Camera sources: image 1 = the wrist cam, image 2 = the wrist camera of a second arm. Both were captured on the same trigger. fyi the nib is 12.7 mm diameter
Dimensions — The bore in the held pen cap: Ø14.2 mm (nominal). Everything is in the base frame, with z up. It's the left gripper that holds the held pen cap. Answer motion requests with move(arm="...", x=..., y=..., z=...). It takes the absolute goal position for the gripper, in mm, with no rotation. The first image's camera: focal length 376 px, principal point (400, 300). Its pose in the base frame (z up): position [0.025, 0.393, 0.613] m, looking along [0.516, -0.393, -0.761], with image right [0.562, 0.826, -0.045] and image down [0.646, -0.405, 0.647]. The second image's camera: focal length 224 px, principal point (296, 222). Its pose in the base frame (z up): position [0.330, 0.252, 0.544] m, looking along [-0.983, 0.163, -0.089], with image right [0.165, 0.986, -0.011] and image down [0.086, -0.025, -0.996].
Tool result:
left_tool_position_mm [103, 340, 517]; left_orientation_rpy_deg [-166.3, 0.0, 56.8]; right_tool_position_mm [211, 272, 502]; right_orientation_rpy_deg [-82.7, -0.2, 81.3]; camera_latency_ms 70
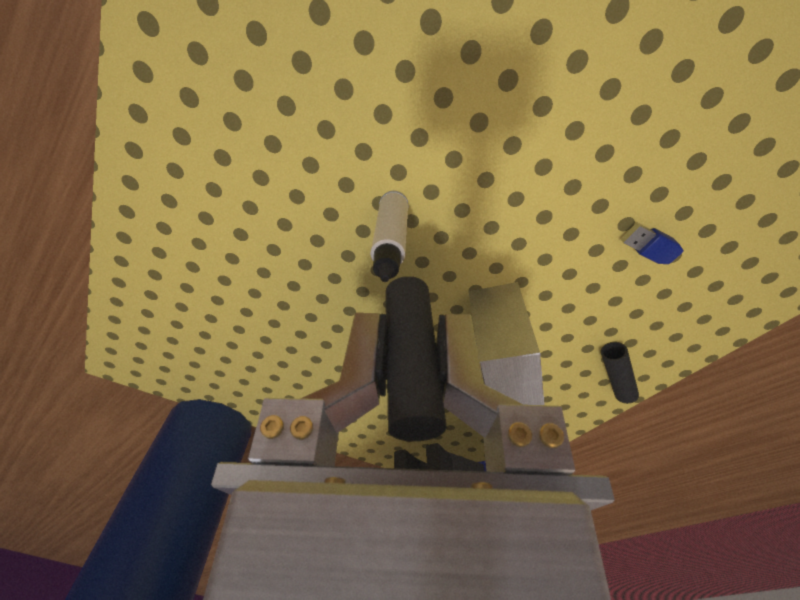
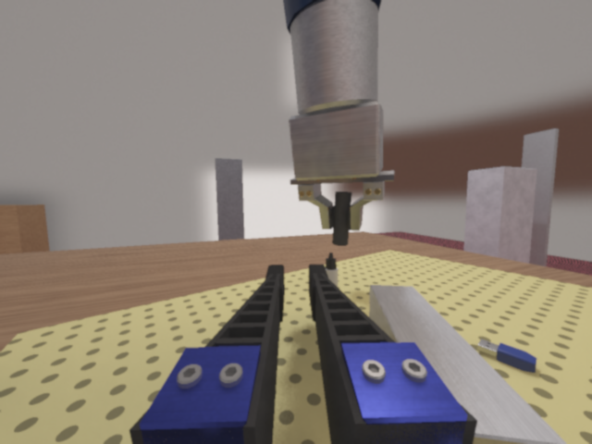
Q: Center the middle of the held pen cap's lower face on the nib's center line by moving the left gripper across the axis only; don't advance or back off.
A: move(arm="left", x=99, y=331, z=517)

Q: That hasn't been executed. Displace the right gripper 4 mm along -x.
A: move(arm="right", x=207, y=272, z=502)
